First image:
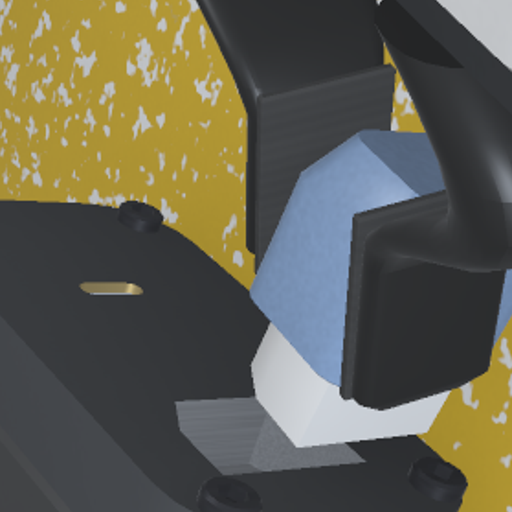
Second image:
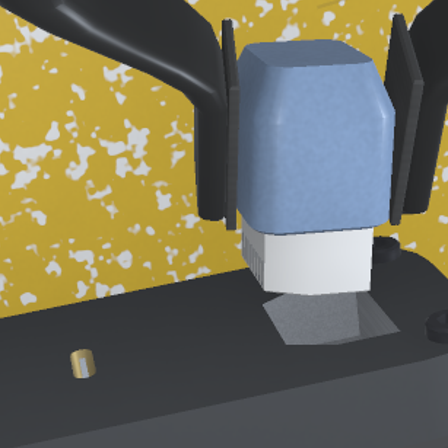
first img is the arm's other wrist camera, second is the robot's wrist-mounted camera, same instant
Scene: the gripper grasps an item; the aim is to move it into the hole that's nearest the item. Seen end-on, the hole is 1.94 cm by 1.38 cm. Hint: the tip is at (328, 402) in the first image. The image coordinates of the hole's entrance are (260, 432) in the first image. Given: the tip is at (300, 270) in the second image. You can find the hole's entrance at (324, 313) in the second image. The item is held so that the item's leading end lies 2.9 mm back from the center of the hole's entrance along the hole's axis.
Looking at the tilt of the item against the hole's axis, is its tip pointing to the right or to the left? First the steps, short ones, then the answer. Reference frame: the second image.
Tip at (300, 270)
20 mm back along its center line: (304, 125)
If it were straight, that would be at (283, 127)
The difference has a component of 21.3 px to the right
At about 7.83 px/mm, that's 21.3 / 7.83 = 2.7 mm
Its tail end leans asin(2.7 / 20) = 8° that way, so its tip points to the left
=> Left
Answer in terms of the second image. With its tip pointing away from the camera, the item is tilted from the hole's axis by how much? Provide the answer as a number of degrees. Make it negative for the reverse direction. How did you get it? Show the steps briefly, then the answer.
Tip at (300, 270)
20 mm back along its center line: (304, 125)
If it were straight, that would be at (283, 127)
The difference has a component of 0.6 px further from the camera
At about 2.07 px/mm, that's 0.6 / 2.07 = 0.3 mm
Its tail end leans asin(0.3 / 20) = 1° that way, so its tip points nearer to the camera
=> -1
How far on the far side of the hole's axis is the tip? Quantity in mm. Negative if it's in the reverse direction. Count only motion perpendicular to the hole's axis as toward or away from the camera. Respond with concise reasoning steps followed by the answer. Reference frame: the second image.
The second image: tip at (300, 270), hole at (324, 313)
The first image: tip at (328, 402), hole at (260, 432)
Let g be the gap along the axis, d the offset away from the second image's camera, and s the offset to the right in the second image
s ≈ -2.6 mm
In the second image it looks 6.2 mm out along the axis: 0.91 g + 0.41 d = 6.2
In the first image it looks 5.9 mm across the axis (right is positive): 0.84 d + 0.54 s = 5.9
Solving: g = 2.9 mm, d = 8.7 mm
=> 8.7
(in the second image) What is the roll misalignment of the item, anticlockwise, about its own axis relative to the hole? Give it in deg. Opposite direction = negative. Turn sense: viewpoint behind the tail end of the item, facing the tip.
1
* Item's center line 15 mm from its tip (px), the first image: (386, 289)
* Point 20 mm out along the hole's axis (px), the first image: (321, 262)
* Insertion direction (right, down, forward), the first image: [-0.28, 0.81, 0.51]
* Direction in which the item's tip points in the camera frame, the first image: [-0.34, 0.72, 0.60]
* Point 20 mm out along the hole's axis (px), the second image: (308, 166)
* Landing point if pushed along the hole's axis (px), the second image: (302, 289)
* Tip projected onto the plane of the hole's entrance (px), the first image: (320, 424)
